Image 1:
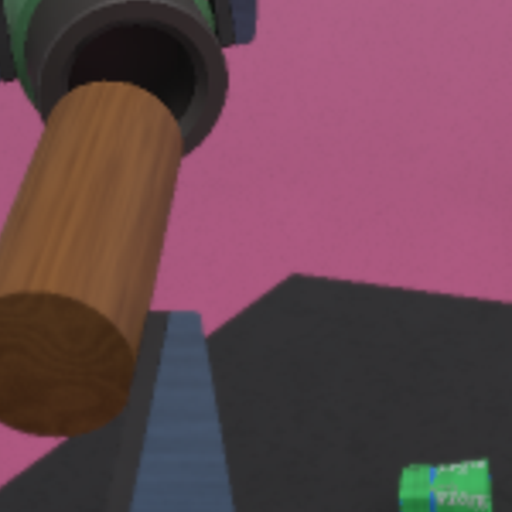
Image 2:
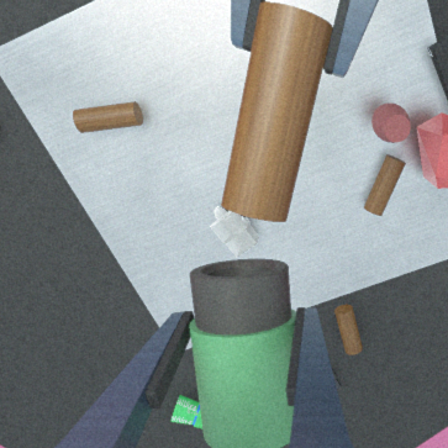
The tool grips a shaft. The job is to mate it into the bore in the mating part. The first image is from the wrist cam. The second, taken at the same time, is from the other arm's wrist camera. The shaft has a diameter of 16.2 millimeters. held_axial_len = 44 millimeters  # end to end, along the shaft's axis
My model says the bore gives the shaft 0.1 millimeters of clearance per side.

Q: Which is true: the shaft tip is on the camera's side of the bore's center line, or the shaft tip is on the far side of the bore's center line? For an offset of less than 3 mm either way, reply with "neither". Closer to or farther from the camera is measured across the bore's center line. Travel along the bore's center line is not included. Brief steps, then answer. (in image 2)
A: Image 2: leading end at x=254, y=212, bore at x=239, y=267
Image 1: leading end at x=113, y=144, bore at x=134, y=90
Let g be the gap along the axis, d the offset away from image 2's camera, and s the offset to the right in image 2
s ≈ 4.8 mm
In image 2 it looks 13.1 mm out along the axis: 0.98 g + 0.2 d = 13.1
In image 1 it looks 4.9 mm out along the axis: 0.45 g + 0.89 d - 0.04 s = 4.9
Solving: g = 13.6 mm, d = -1.2 mm
=> neither
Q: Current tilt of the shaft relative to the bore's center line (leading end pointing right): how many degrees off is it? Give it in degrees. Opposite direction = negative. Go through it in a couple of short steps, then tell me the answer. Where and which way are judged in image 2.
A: Leading end at x=254, y=212
30 mm back along its center line: x=282, y=82
If it were straight, that would be at x=243, y=79
The difference has a component of 38.4 px right
At about 4.44 px/mm, that's 38.4 / 4.44 = 8.6 mm
Its tail end leans asin(8.6 / 30) = 17° that way, so its leading end points left
=> -17
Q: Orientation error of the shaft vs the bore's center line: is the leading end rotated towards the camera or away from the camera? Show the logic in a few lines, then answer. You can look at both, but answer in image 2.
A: If it were straight, the shaft would be seen about 85° from end-on
It's seen about 80° from end-on
Its tail end leans 85 - 80 = 5° towards the camera, so its leading end points away from the camera
=> away
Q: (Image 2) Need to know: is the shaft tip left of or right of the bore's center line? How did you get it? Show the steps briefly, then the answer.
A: Leading end at x=254, y=212, bore at x=239, y=267
Gap along the axis ≈ 13.6 mm
Pushed straight in, it lands at x=259, y=267
Its miss has a component of 19.4 px right
Scale that way ≈ 4.02 px/mm
Offset = 19.4 / 4.02 = 4.8 mm
=> right
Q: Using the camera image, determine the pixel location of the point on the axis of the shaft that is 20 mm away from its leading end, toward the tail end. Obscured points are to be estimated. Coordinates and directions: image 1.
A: x=86, y=232
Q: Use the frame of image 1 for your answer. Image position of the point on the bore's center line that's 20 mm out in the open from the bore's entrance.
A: x=166, y=162
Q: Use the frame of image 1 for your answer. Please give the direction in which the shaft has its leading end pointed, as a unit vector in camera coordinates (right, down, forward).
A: [0.04, -0.54, 0.84]
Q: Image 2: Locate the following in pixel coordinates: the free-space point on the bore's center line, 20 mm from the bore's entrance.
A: x=231, y=186
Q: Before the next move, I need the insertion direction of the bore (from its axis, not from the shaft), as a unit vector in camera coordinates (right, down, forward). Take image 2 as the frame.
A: [0.05, 0.96, 0.27]
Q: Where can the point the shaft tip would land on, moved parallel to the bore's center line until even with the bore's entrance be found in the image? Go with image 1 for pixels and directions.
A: x=95, y=96
